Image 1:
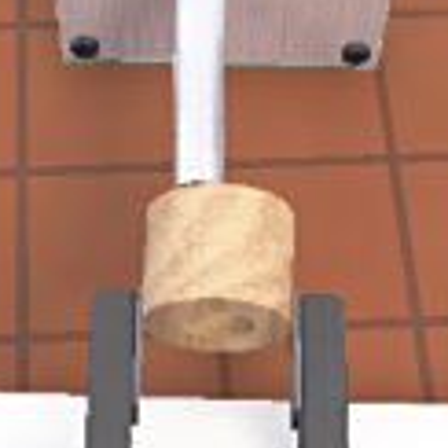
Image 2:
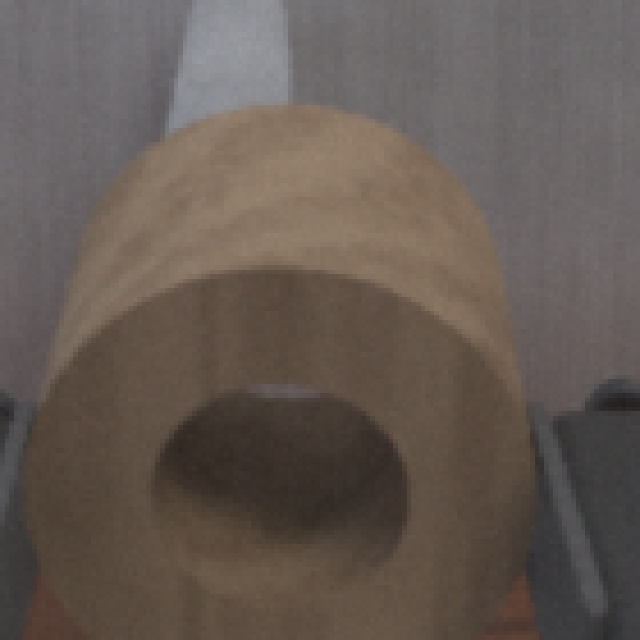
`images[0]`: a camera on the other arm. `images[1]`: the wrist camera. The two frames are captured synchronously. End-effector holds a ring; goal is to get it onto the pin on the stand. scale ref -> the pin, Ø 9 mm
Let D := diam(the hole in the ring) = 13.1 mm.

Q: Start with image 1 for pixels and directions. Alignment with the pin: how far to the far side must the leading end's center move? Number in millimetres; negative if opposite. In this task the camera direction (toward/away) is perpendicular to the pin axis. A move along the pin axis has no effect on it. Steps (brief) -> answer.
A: Image 1: leading end at (220, 214), pin at (197, 194)
Image 2: leading end at (287, 302), pin at (218, 246)
Let g be the gap along the axis, d the offset away from image 1's camera, and s the offset to the right in image 1
s ≈ 4.1 mm
In image 1 it looks 3.5 mm out along the axis: 0.84 g + 0.54 d = 3.5
In image 2 it looks 2.9 mm out along the axis: 0.32 g + 0.94 d - 0.13 s = 2.9
Solving: g = 2.3 mm, d = 2.9 mm
Final answer: -2.9
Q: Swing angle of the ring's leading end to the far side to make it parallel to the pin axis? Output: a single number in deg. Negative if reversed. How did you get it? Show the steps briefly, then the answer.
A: If it were straight, the ring would be seen about 58° from end-on
It's seen about 66° from end-on
Its back end leans 66 - 58 = 8° to the far side, so its leading end points to the near side
Final answer: 8
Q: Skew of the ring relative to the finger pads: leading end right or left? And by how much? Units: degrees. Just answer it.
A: right, 1°
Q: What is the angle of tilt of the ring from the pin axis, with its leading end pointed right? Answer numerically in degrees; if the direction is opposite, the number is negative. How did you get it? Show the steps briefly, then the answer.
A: Leading end at (220, 214)
20 mm back along its center line: (217, 320)
If it were straight, that would be at (220, 313)
The difference has a component of 3.1 px left
At about 5.84 px/mm, that's 3.1 / 5.84 = 0.5 mm
Its back end leans asin(0.5 / 20) = 1° that way, so its leading end points right
Final answer: 1
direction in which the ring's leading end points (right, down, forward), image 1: [0.03, -0.89, 0.46]
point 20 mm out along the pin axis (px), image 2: (206, 371)
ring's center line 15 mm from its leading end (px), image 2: (282, 435)
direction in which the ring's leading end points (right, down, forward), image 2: [0.02, -0.31, 0.95]
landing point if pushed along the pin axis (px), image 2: (287, 289)
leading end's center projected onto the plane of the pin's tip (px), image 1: (220, 203)
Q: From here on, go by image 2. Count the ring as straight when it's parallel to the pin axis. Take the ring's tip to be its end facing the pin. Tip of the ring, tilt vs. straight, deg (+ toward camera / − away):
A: 8°
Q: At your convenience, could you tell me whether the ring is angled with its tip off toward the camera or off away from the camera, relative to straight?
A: Toward
